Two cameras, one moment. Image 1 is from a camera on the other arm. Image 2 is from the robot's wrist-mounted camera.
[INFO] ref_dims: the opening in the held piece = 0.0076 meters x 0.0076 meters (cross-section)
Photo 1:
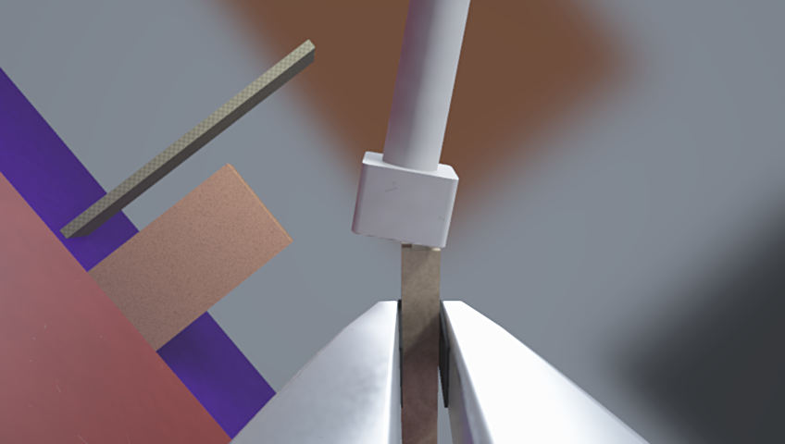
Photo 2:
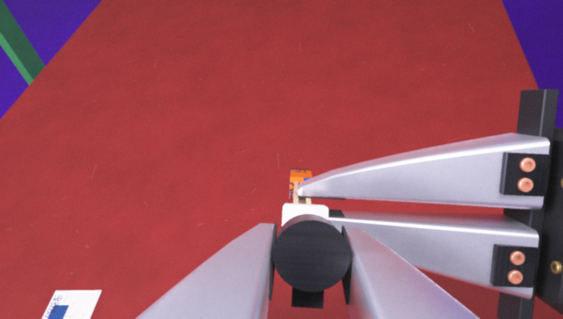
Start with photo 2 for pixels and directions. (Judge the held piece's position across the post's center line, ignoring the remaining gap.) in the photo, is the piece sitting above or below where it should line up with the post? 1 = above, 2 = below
2
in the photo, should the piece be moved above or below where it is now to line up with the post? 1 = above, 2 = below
1
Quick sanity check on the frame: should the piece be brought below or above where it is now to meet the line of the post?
Above
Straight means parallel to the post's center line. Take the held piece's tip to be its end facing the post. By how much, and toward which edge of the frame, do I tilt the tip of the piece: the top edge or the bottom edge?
10° toward the top edge
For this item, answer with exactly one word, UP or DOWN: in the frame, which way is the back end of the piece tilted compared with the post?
UP
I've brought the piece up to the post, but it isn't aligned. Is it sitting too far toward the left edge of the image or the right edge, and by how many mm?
The right edge, 1 mm
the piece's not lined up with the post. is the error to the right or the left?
to the right
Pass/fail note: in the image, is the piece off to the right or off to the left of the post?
Off to the right
